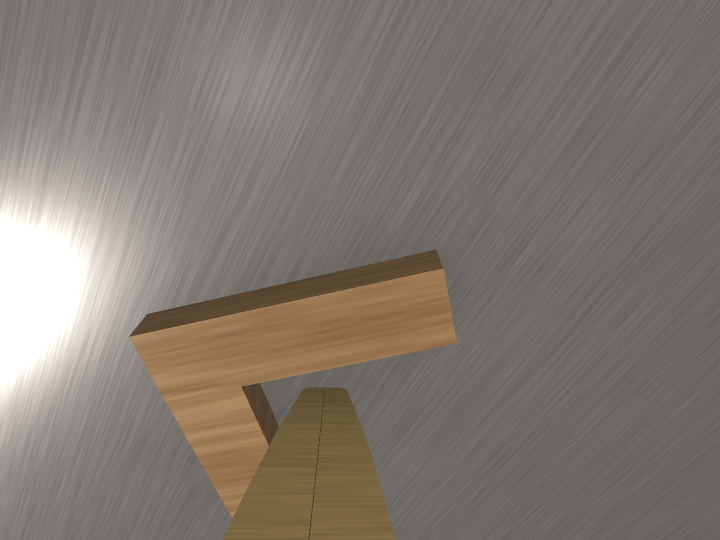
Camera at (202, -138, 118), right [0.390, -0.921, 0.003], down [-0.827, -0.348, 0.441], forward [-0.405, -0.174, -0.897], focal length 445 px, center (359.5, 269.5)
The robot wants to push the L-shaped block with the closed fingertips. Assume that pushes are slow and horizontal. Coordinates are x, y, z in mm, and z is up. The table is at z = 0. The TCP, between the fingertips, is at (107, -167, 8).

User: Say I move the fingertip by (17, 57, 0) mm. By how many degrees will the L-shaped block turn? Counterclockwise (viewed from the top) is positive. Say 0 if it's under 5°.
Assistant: 24

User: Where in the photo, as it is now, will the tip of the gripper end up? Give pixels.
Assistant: (159, 289)

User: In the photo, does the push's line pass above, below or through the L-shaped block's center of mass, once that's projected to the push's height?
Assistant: Above it

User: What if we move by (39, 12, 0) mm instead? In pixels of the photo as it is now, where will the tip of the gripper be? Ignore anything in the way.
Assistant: (334, 281)
